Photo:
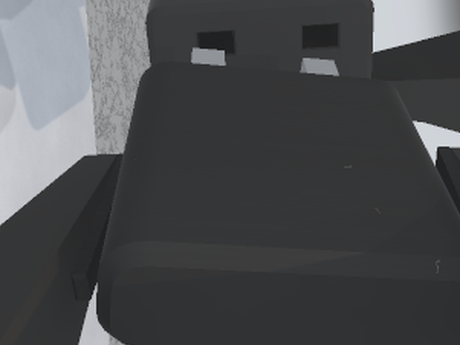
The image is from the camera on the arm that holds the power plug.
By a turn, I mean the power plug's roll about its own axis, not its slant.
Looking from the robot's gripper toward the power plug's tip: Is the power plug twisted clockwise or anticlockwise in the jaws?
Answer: clockwise

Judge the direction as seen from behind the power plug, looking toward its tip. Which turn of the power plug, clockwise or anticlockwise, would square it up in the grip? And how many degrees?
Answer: 10° anticlockwise
